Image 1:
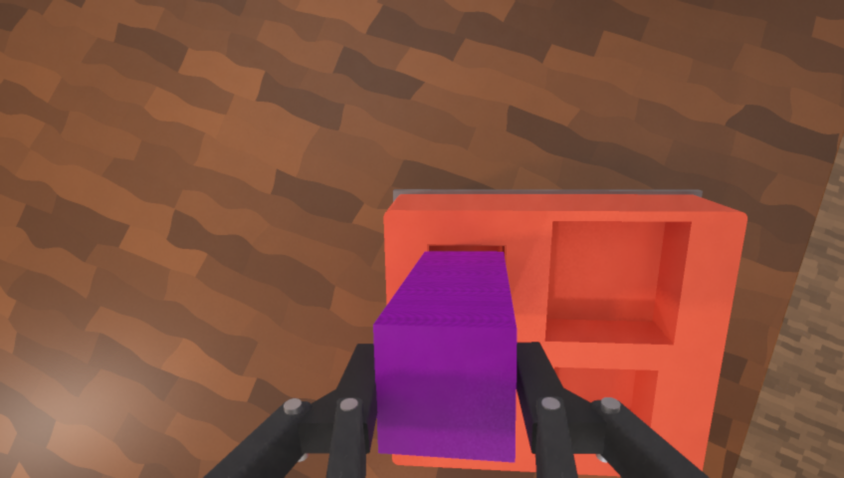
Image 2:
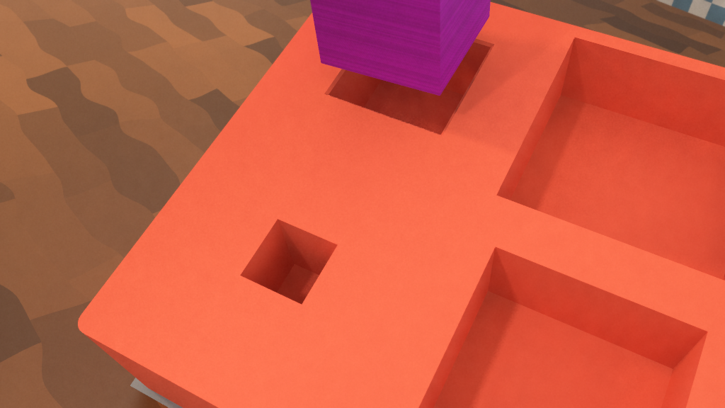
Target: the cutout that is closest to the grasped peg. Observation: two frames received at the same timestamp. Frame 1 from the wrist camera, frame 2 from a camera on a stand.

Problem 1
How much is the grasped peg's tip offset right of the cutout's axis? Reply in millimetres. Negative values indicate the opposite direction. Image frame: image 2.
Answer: -0.8
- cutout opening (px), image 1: [466, 281]
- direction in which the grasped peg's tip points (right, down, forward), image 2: [0.09, 0.62, 0.78]
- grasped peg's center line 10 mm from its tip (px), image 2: [405, 13]
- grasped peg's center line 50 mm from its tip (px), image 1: [457, 322]
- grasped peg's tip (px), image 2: [406, 39]
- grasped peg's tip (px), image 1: [463, 289]
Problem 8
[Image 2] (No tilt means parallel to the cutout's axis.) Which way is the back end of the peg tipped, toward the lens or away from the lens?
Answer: Away from the lens
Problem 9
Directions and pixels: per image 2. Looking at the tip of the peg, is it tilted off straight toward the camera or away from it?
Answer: Toward
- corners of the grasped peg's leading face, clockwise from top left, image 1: [424, 251], [503, 251], [502, 327], [426, 325]
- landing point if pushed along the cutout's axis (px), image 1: [463, 281]
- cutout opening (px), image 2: [410, 68]
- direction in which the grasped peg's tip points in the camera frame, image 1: [0.14, -0.16, 0.98]
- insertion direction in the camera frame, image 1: [0.08, -0.26, 0.96]
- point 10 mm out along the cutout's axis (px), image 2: [409, 47]
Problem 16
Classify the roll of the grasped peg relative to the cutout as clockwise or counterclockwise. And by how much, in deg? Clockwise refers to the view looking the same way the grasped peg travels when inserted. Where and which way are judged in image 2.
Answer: counterclockwise, 1°
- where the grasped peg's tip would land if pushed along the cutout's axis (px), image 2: [407, 66]
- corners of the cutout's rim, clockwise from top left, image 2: [383, 12], [491, 45], [440, 132], [327, 93]
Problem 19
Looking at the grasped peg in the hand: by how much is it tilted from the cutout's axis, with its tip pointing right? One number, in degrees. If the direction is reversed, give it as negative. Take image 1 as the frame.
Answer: +3
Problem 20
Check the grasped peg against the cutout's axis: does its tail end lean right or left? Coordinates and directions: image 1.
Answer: left
